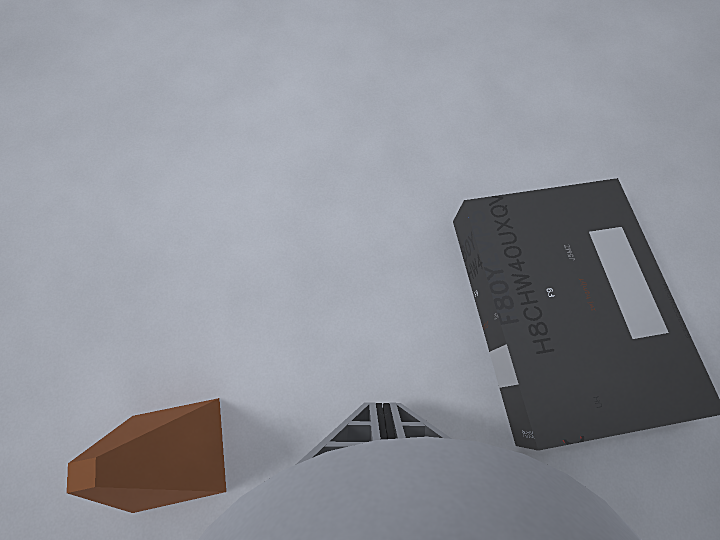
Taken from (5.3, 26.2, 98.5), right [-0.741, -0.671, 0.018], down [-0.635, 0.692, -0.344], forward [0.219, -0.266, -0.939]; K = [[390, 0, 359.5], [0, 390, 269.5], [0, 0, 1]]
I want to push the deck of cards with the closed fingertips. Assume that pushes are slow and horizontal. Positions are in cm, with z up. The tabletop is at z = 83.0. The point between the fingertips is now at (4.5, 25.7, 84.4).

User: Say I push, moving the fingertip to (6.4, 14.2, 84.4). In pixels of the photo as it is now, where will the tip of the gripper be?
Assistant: (524, 174)

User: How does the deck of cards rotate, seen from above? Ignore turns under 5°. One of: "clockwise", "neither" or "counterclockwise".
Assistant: clockwise
